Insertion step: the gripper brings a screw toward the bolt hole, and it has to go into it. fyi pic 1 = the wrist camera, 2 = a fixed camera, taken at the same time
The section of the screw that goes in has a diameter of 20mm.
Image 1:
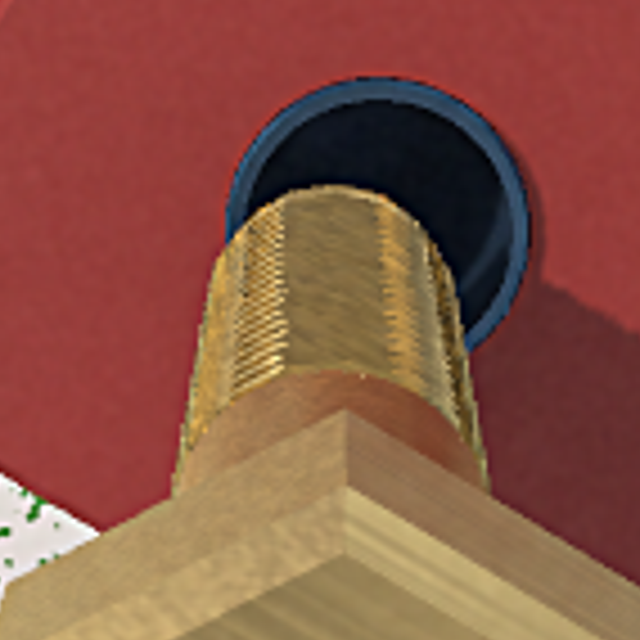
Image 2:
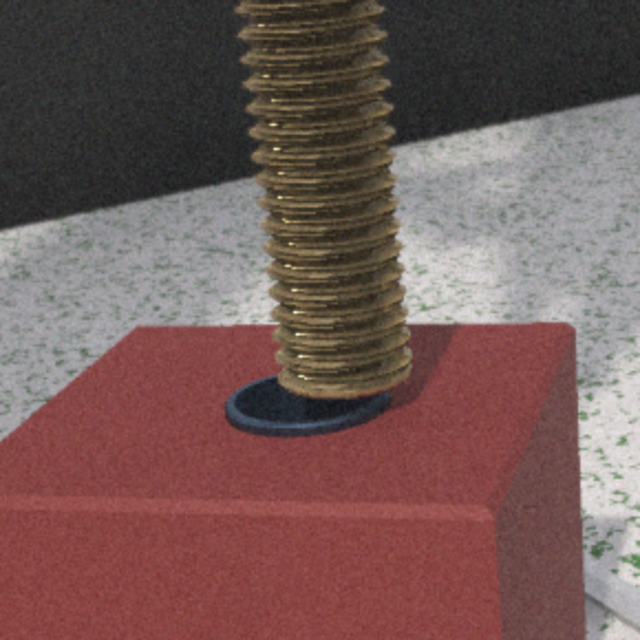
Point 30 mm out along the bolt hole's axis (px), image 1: (384, 320)
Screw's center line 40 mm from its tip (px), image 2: (318, 97)
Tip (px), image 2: (345, 378)
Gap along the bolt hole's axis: 2.9 mm
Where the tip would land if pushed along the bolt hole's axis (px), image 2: (347, 396)
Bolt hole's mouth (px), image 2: (307, 395)
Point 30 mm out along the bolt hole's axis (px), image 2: (284, 192)
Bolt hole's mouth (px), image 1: (378, 235)
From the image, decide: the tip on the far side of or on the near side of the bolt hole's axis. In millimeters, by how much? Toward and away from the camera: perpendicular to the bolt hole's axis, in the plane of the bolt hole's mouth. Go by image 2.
Near side, 2.3 mm
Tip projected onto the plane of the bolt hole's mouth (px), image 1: (331, 299)
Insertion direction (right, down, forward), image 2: [0.08, 0.91, 0.41]
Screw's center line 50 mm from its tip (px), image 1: (331, 480)
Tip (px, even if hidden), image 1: (331, 307)
